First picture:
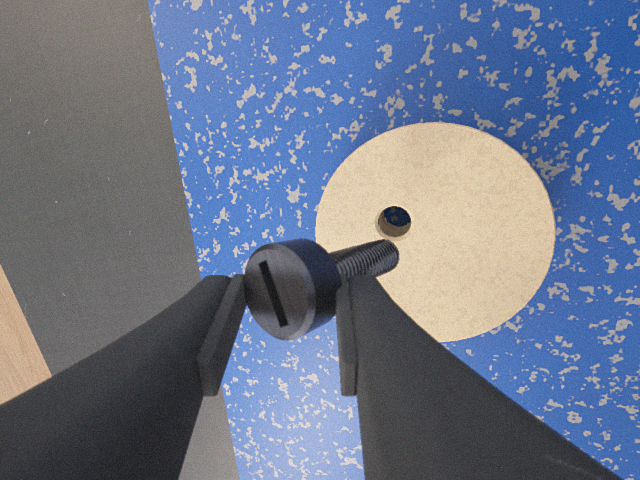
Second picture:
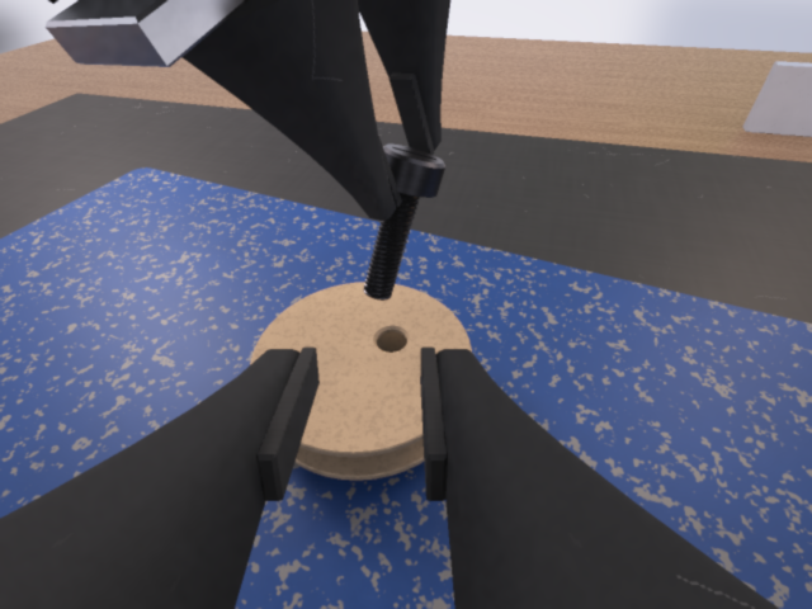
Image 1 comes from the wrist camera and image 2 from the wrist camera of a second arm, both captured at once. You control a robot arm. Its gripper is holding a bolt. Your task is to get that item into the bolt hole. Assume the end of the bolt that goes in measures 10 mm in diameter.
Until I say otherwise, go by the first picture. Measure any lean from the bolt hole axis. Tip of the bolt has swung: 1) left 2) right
2
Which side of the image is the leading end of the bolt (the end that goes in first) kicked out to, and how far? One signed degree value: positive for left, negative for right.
-21°
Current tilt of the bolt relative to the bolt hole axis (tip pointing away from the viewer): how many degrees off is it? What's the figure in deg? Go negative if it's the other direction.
1
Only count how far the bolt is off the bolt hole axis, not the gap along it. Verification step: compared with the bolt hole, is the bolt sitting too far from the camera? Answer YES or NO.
YES
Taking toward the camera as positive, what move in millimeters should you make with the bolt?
4.7 mm
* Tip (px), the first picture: (384, 255)
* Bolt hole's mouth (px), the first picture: (394, 222)
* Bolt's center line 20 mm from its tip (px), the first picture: (347, 268)
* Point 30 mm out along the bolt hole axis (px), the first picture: (381, 251)
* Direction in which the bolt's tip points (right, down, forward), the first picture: [0.60, -0.12, 0.79]
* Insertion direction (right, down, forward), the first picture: [0.30, -0.29, 0.91]
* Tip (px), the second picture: (377, 293)
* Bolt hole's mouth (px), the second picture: (391, 338)
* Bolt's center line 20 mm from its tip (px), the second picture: (392, 237)
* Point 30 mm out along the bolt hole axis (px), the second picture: (388, 272)
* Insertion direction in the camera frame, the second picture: [0.01, 0.73, 0.68]
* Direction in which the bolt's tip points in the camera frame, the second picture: [-0.26, 0.85, 0.46]
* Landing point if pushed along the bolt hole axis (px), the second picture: (380, 333)
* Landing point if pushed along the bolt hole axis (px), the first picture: (392, 236)
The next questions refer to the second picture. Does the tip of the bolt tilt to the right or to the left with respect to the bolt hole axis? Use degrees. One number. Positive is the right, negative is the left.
-17
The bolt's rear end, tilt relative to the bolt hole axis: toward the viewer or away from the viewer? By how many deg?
13° away
